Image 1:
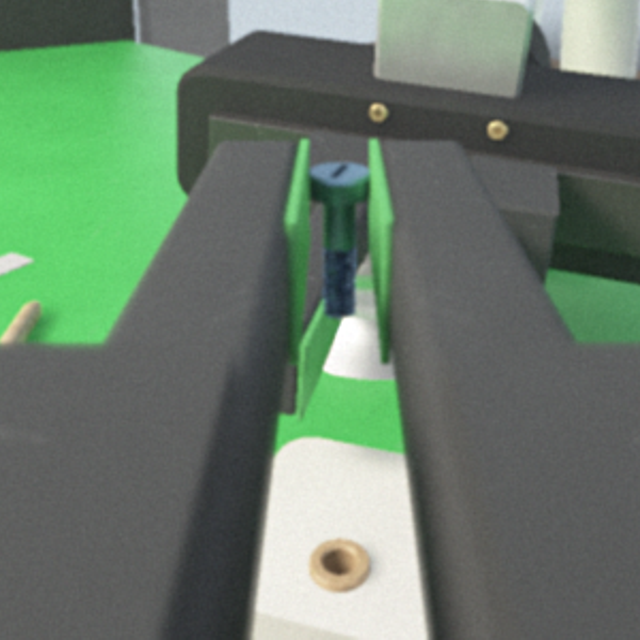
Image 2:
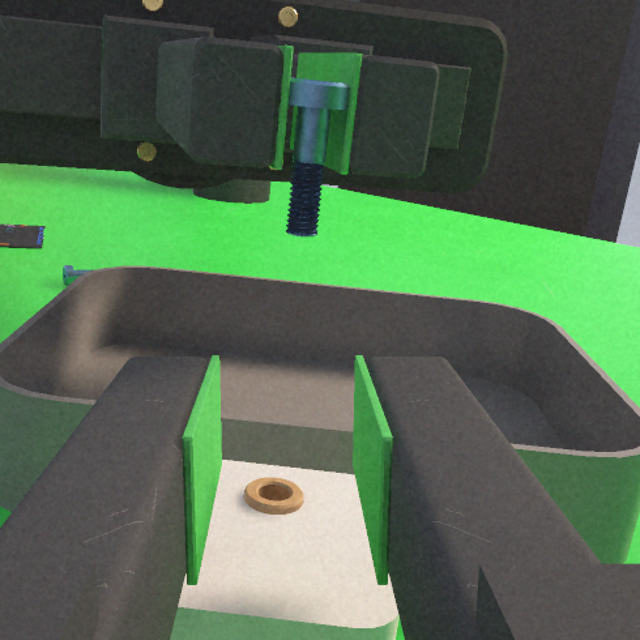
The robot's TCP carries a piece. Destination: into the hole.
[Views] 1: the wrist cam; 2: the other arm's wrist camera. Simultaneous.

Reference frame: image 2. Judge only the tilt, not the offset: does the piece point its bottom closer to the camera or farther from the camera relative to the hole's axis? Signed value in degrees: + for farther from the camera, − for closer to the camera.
0
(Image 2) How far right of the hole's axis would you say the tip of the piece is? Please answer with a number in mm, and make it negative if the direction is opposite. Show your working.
Bottom at x=301, y=233, hole at x=274, y=490
Gap along the axis ≈ 44.2 mm
Pushed straight in, it lands at x=274, y=490
Its miss has a component of 0.0 px left
Scale that way ≈ 5.9 px/mm
Offset = 0.0 / 5.9 = 0.0 mm
So: 0.0
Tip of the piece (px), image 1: x=339, y=312
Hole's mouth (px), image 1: x=339, y=559
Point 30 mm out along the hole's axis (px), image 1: x=339, y=396
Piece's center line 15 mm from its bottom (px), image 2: x=311, y=131
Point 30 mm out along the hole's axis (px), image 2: x=292, y=323
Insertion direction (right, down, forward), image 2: [-0.10, 0.94, 0.32]
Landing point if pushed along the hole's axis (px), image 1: x=339, y=559
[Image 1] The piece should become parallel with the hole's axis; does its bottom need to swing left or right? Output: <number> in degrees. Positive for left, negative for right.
0
